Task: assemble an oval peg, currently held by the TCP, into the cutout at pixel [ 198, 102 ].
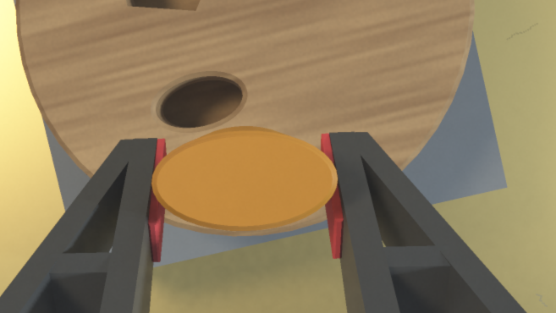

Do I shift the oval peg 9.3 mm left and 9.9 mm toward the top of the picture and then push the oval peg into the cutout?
No. Twist the oval peg 11.7 degrees counterclockwise, as seen from its back end. Then make that move, and push it straight in.
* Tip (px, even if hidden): [243, 156]
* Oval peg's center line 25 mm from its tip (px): [243, 163]
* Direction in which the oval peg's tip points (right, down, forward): [0.08, -0.08, 0.99]
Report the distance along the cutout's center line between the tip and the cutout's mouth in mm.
Can't tell exactly from nearly end-on: probably 30 to 50 mm. A look from the side would help.
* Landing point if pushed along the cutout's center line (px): [243, 149]
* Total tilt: 0.3 degrees
